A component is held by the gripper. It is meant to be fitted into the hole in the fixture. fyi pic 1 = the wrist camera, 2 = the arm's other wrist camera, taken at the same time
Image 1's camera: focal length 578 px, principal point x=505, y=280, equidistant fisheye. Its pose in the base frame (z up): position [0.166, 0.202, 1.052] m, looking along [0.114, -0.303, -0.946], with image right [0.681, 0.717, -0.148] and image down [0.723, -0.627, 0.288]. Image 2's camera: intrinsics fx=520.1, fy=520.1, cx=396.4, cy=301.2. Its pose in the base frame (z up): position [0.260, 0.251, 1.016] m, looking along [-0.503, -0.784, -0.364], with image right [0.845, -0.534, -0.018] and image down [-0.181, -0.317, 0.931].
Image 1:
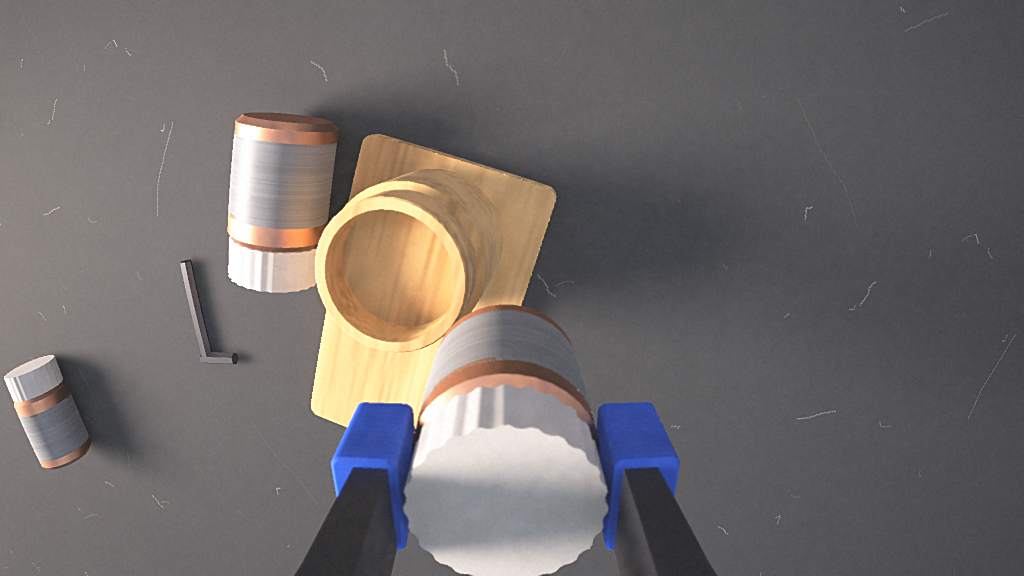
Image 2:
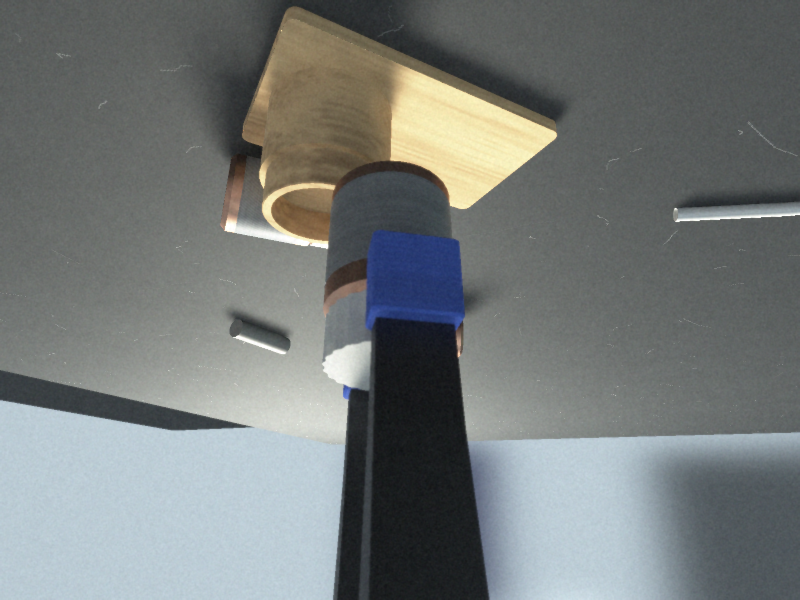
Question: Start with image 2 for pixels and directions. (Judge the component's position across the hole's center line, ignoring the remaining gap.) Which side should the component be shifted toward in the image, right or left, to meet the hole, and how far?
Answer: Left, 19.2 mm
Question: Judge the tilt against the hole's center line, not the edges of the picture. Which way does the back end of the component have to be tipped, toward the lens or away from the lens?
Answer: Away from the lens
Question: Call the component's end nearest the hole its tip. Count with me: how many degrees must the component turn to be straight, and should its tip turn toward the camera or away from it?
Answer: 8.5 degrees, toward the camera.
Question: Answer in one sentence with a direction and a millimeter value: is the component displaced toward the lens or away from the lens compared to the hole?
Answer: It is displaced 27.5 mm toward the lens.
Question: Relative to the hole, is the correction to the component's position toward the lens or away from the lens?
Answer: Away from the lens
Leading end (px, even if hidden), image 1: x=505, y=368
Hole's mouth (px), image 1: x=387, y=278
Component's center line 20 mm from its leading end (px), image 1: x=505, y=413
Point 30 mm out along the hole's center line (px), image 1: x=333, y=324
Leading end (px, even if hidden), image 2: x=390, y=197
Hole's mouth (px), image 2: x=323, y=216
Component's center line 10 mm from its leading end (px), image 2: x=390, y=227
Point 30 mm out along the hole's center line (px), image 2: x=315, y=305
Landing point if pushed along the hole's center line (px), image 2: x=391, y=170
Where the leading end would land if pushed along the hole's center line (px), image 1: x=511, y=352
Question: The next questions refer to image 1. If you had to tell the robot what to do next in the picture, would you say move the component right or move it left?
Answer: I'd say move it left.
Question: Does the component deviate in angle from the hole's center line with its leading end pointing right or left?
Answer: Left
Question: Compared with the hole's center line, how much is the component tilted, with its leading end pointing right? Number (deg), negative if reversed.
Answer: -8.5
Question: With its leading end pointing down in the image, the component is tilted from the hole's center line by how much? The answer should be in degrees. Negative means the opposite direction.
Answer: 0.6
